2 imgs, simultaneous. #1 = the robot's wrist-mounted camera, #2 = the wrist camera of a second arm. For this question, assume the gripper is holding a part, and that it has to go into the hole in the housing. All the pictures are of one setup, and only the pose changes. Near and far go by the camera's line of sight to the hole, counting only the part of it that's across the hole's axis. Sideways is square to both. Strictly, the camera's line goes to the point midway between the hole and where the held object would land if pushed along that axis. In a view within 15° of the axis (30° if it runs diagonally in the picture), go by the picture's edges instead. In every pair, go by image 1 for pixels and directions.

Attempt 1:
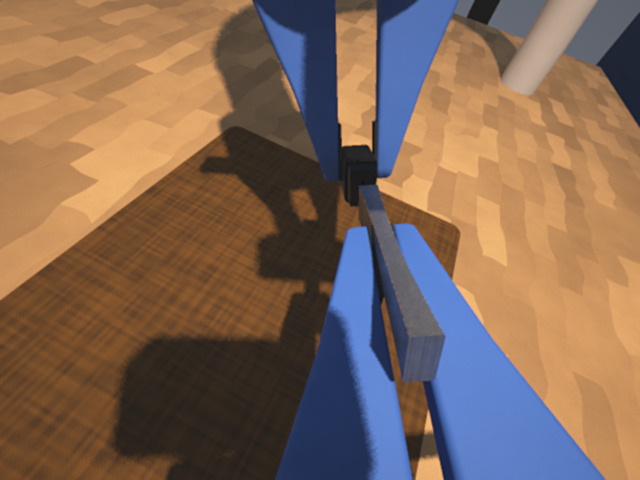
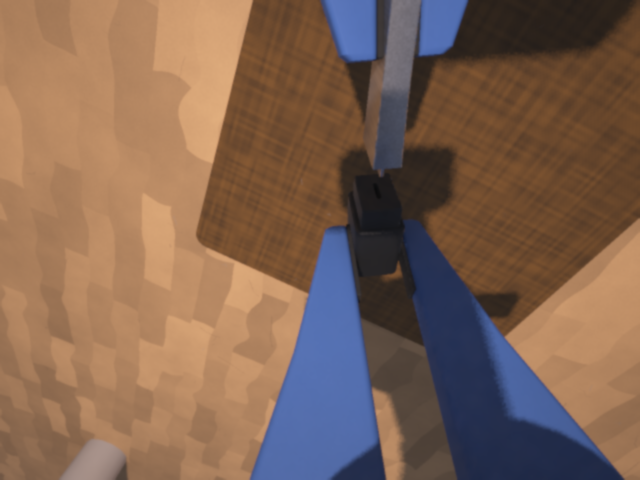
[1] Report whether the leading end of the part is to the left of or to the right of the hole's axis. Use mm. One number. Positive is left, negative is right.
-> 0.0

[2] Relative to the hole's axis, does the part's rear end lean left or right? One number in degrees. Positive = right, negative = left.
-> 0.0

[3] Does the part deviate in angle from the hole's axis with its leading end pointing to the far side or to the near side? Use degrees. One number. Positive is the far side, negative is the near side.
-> 0.4

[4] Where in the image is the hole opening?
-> [363, 189]

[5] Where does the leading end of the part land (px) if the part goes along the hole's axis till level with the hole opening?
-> [363, 188]

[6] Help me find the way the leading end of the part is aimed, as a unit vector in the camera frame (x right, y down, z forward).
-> [-0.04, -0.55, 0.83]

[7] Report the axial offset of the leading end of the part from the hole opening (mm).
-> 6.6 mm

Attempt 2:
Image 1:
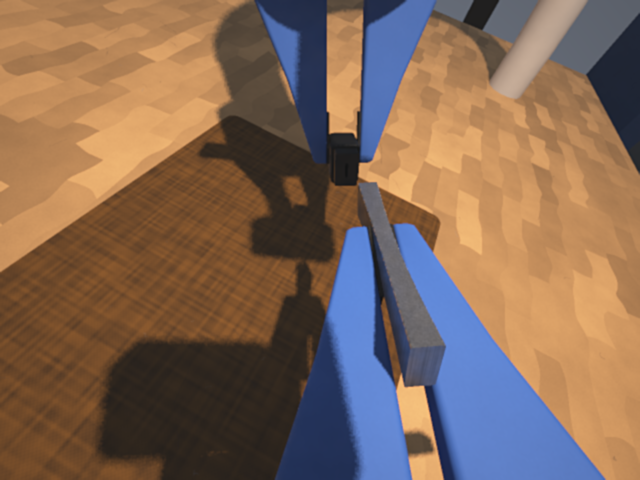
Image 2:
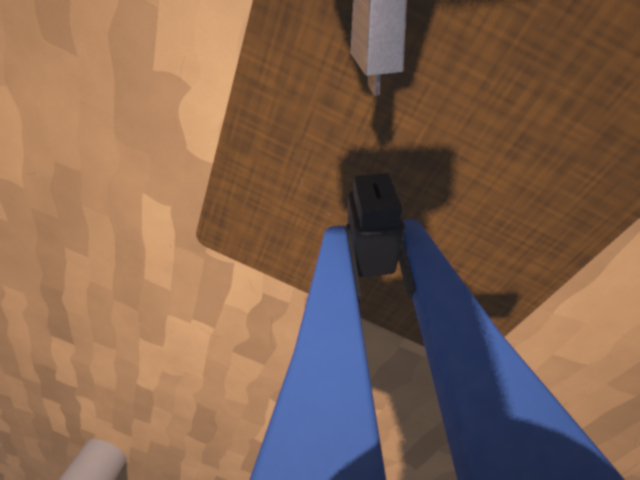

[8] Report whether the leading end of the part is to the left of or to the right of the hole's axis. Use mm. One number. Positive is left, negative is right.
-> -4.2

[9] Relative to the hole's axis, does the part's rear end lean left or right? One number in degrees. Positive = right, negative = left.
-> 0.0

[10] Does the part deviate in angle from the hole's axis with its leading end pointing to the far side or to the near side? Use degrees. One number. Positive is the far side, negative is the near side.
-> -2.5

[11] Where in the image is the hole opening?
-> [346, 170]

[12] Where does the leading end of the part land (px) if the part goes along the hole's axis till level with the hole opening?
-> [354, 164]

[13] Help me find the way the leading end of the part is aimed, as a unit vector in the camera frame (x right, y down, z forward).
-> [-0.06, -0.60, 0.80]

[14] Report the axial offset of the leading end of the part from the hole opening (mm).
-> 27.3 mm

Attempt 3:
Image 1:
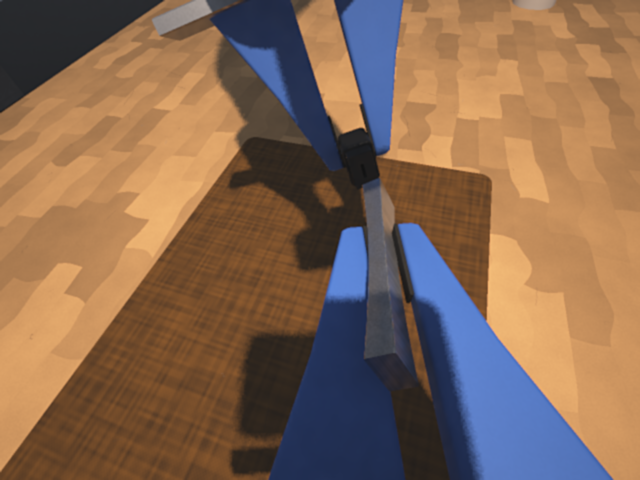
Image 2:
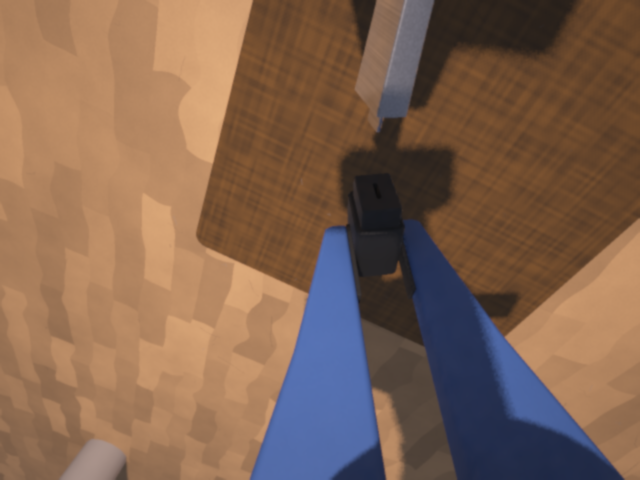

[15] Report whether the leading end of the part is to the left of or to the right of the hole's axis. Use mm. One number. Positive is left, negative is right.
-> -2.4

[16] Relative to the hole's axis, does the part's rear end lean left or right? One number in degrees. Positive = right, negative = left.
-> -9.2

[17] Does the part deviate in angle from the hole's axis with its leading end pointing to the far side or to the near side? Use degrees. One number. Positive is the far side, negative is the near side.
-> -0.4

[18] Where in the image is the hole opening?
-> [363, 170]

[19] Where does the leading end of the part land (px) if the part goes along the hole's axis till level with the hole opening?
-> [369, 168]

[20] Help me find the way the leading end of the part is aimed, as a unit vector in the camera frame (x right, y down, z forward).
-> [0.09, -0.64, 0.76]

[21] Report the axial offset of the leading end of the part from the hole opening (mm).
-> 18.6 mm

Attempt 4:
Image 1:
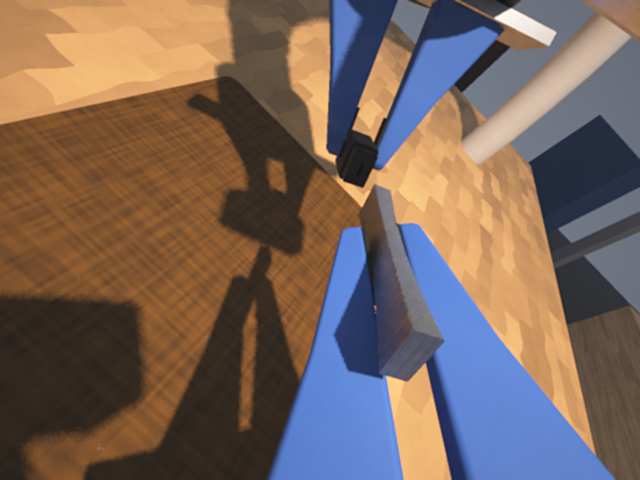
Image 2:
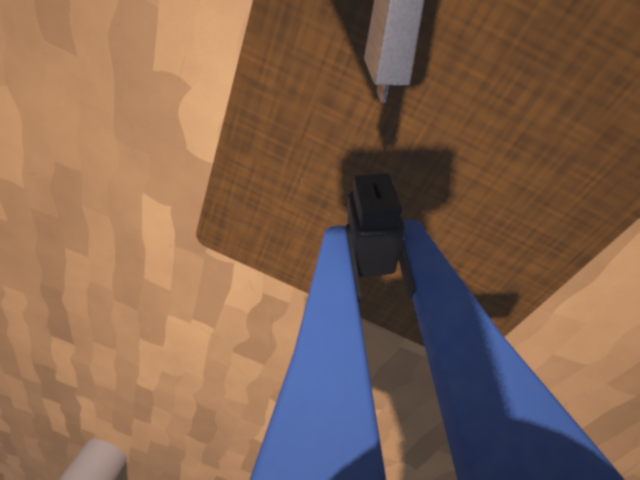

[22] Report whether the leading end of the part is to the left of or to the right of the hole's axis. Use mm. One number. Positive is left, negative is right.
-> -0.8

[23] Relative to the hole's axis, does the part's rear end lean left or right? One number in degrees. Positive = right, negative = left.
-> -3.3

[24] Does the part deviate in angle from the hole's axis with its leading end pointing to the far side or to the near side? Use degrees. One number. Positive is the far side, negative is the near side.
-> 3.3

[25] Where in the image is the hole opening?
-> [360, 169]

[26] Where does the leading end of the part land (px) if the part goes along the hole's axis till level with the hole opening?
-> [362, 171]

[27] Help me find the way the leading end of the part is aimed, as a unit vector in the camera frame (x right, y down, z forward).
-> [0.03, -0.54, 0.84]

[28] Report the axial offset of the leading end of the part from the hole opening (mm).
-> 24.6 mm
